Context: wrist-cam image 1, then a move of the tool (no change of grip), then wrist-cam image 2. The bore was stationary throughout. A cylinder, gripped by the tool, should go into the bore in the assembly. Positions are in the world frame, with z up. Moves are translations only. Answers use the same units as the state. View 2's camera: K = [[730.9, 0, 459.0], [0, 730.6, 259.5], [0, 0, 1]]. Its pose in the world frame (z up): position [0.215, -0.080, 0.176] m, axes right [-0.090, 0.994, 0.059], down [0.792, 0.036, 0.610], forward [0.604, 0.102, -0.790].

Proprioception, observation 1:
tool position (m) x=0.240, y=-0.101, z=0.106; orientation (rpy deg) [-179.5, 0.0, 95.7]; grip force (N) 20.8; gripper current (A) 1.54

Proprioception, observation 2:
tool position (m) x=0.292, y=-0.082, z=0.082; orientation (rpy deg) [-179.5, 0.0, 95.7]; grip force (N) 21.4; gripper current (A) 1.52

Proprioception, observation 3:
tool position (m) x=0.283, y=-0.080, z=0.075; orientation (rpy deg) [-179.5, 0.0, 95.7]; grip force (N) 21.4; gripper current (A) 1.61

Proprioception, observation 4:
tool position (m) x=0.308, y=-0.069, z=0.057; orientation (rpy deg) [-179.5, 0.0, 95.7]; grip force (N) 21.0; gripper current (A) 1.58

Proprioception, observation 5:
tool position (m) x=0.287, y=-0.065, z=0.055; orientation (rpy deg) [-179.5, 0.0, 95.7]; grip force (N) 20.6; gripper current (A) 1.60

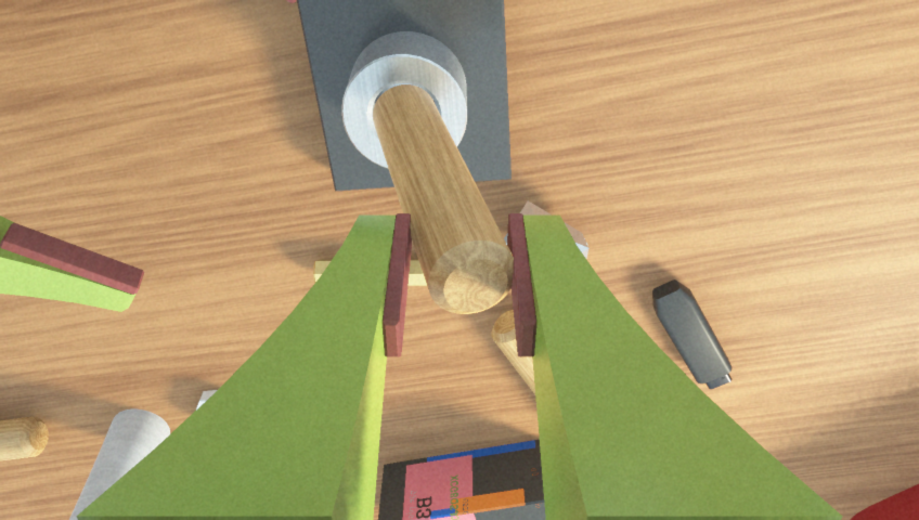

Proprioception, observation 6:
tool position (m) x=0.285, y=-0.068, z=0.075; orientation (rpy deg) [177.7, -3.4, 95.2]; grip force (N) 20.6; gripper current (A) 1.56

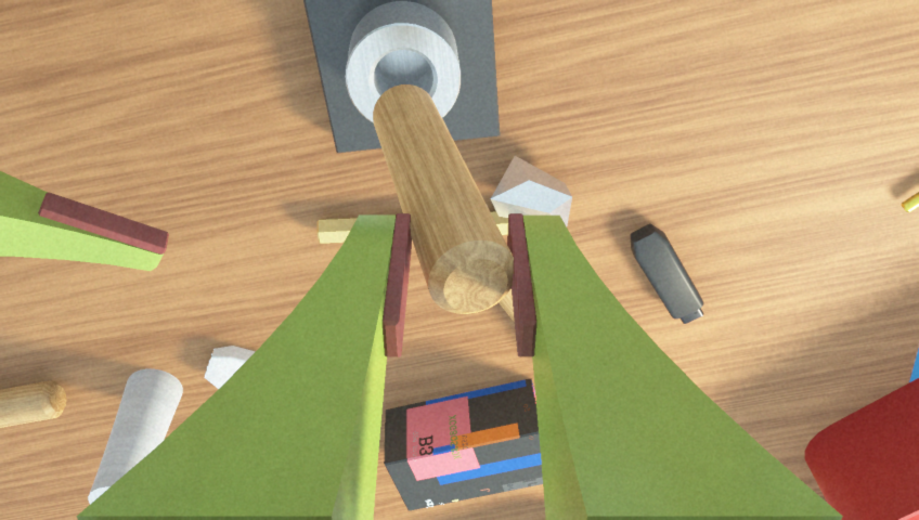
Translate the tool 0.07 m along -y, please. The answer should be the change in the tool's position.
x=0.000, y=-0.070, z=0.000

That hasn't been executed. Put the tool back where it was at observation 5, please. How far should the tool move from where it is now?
x=0.002, y=0.003, z=-0.020
